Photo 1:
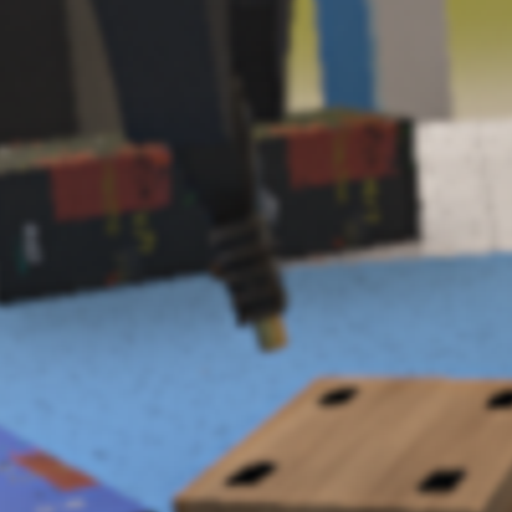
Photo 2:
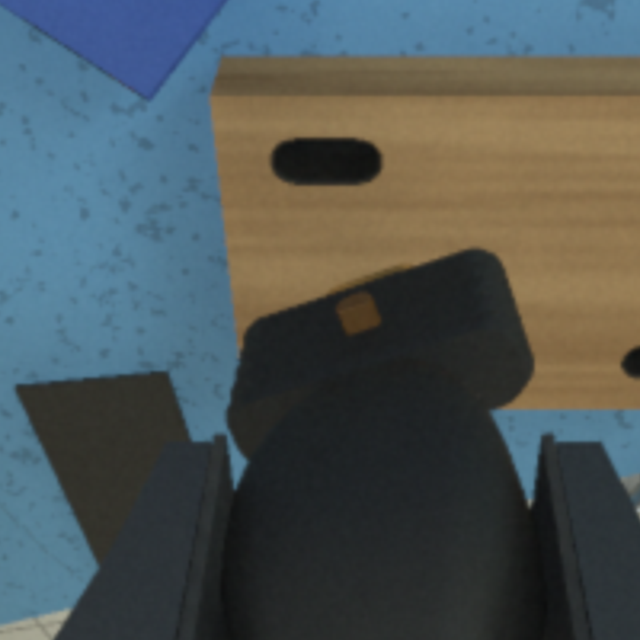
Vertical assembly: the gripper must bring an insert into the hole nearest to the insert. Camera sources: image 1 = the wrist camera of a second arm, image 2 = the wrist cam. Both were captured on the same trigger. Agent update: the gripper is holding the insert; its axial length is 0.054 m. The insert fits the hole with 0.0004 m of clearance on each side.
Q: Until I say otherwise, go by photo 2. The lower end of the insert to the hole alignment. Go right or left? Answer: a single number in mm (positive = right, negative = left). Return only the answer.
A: -5.9
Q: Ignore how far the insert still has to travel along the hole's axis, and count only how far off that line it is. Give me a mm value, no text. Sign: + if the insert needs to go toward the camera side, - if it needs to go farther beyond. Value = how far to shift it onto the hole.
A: 3.1
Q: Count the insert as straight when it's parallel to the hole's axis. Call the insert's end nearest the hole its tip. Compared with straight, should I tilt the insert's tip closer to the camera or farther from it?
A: Closer to the camera.
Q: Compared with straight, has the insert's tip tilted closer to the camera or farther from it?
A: Farther from the camera.
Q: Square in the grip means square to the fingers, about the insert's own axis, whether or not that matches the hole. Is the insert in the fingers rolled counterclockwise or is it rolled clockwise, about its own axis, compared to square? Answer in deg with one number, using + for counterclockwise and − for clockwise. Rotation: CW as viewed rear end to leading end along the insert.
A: +19
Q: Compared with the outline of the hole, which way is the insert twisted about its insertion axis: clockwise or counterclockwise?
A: It's twisted counterclockwise.
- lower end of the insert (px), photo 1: (275, 346)
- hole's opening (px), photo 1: (251, 474)
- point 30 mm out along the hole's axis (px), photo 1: (234, 285)
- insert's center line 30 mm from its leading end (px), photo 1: (217, 160)
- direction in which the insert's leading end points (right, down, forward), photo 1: [0.29, 0.95, 0.12]
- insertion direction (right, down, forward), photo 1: [0.09, 0.97, 0.24]
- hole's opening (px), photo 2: (326, 162)
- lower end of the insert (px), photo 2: (375, 293)
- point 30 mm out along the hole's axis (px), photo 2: (310, 341)
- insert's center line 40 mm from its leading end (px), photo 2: (384, 573)
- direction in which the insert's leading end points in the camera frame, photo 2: [-0.02, -0.37, 0.93]
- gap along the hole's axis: 19.0 mm
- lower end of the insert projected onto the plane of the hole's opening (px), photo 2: (377, 188)
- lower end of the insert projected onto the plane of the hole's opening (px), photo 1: (284, 463)
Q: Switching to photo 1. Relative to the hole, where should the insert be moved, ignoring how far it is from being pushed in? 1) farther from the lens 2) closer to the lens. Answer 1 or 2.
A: 2
